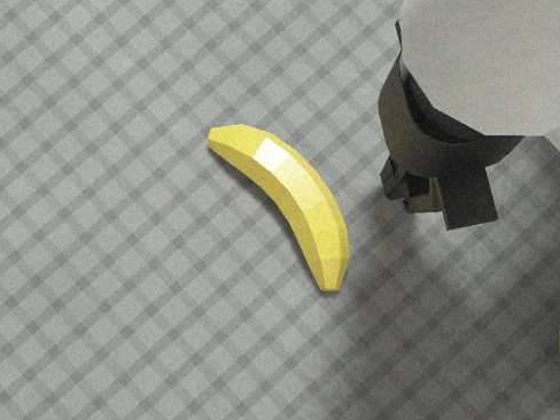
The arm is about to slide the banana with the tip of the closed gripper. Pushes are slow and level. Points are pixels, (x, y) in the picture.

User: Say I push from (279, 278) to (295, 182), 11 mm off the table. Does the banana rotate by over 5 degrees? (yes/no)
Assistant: yes
